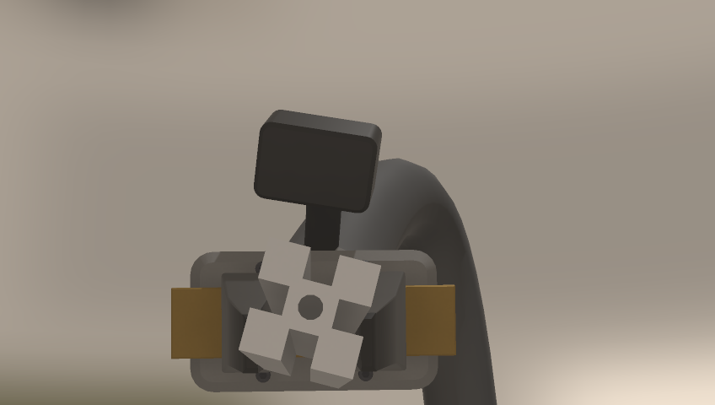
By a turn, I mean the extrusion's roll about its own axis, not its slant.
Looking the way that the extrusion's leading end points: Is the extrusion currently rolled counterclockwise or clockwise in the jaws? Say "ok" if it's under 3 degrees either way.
Counterclockwise

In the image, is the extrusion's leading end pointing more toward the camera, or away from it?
Toward

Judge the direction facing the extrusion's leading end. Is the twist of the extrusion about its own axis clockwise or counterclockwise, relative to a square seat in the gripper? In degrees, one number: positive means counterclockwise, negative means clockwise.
-15.0

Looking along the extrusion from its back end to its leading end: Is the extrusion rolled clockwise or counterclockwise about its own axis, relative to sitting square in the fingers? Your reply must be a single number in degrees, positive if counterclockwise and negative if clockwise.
15.0

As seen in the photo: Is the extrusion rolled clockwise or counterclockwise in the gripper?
Clockwise
